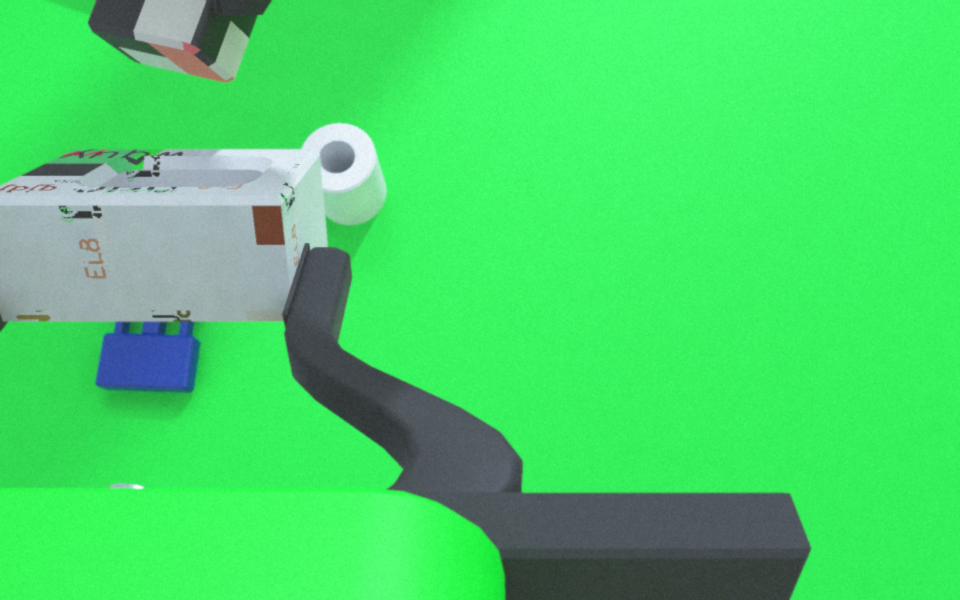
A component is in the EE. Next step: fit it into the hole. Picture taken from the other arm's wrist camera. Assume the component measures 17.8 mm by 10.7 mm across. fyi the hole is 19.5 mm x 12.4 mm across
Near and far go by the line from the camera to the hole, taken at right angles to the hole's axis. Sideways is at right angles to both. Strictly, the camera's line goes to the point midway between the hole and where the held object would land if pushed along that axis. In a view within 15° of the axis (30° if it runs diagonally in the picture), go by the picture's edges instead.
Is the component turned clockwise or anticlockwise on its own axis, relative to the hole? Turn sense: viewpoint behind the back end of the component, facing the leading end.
Clockwise
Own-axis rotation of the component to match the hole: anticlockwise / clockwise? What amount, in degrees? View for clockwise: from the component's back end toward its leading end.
Anticlockwise, 20°
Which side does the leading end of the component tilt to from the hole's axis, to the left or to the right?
Left
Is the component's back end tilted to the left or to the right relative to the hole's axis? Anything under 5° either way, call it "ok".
Right
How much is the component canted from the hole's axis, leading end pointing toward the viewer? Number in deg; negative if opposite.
22
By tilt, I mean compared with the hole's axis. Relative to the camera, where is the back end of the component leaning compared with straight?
Away from the camera
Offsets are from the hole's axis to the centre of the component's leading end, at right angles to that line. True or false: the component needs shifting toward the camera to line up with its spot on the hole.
True
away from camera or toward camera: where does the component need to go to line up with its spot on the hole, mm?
toward camera, 9.7 mm
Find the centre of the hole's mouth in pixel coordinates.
(178, 170)
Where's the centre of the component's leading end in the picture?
(160, 57)
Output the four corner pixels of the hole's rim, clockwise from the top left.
(82, 183), (123, 158), (265, 158), (240, 183)
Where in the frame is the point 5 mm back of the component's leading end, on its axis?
(173, 23)
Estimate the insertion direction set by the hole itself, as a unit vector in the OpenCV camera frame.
[0.00, 0.91, 0.41]
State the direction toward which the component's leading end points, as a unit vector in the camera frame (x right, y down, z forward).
[-0.30, 0.95, -0.10]
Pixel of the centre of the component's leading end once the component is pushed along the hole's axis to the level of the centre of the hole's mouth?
(175, 153)
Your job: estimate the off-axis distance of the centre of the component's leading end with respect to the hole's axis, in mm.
9.7 mm
